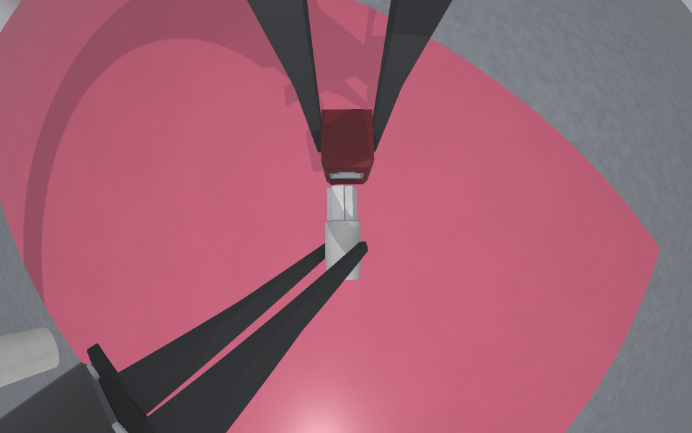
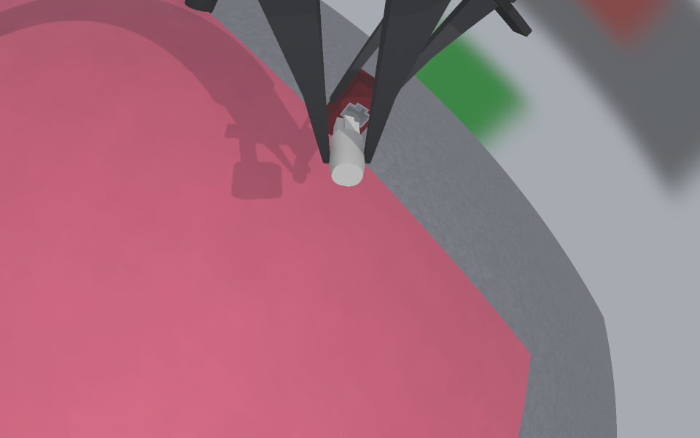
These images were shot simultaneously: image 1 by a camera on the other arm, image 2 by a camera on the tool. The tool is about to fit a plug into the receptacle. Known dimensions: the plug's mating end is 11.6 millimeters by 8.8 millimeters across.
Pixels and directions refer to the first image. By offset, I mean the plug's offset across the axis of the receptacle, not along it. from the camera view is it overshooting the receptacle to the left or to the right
to the left
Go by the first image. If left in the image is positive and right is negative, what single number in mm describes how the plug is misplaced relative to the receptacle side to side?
+2.1 mm
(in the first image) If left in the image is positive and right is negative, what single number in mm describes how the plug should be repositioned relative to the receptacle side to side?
-2.1 mm
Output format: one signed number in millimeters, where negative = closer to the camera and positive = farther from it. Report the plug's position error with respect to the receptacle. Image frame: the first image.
5.6
